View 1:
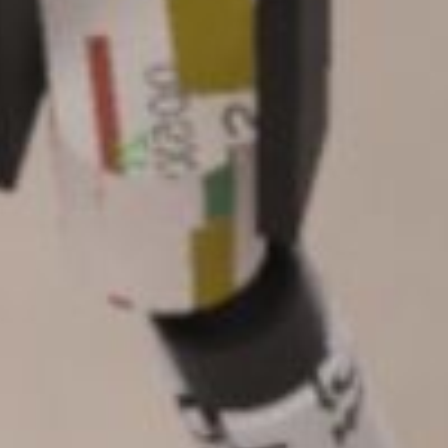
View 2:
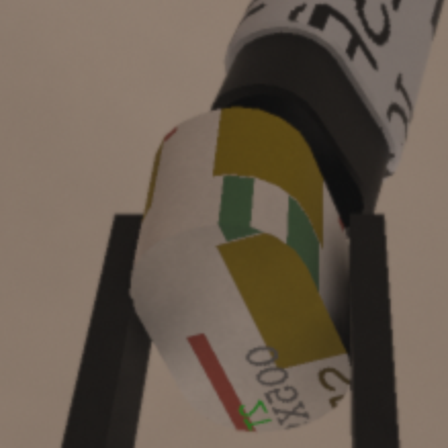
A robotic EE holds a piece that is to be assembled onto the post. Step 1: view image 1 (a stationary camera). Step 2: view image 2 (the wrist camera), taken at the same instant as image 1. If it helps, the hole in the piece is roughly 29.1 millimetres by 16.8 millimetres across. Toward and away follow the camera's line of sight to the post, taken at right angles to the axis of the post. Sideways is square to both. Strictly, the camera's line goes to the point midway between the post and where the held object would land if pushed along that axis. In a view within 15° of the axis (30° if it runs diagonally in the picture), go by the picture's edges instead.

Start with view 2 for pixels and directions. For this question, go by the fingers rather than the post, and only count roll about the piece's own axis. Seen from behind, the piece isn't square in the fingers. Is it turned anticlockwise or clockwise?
anticlockwise

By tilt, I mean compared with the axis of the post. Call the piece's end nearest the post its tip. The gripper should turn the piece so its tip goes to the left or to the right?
So the tip goes to the right.

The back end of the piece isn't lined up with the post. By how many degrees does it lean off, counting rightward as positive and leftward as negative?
+11°

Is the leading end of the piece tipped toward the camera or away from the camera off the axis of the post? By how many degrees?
Away, 9 degrees

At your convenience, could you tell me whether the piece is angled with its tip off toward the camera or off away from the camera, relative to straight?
Away

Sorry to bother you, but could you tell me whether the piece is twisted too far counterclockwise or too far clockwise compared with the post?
Clockwise

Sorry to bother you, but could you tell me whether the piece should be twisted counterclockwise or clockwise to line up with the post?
Counterclockwise

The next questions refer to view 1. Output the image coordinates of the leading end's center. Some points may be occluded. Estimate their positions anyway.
(157, 183)

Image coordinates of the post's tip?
(205, 239)

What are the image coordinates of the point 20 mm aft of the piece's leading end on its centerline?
(152, 55)

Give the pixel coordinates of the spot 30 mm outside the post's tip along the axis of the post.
(124, 63)

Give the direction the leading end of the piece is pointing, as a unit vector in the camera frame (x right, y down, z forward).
[-0.05, 0.48, 0.87]

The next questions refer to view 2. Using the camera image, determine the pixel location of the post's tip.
(291, 166)

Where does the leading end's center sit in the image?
(253, 208)

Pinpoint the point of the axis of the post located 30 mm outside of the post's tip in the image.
(224, 342)

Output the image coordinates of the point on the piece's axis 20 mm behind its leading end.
(244, 323)

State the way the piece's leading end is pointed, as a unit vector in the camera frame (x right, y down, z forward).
[0.00, -0.48, 0.88]

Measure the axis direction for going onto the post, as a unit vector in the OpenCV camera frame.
[0.23, -0.53, 0.81]

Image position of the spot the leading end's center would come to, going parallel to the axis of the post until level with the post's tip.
(272, 160)

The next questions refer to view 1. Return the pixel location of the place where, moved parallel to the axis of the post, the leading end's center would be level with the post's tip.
(181, 235)
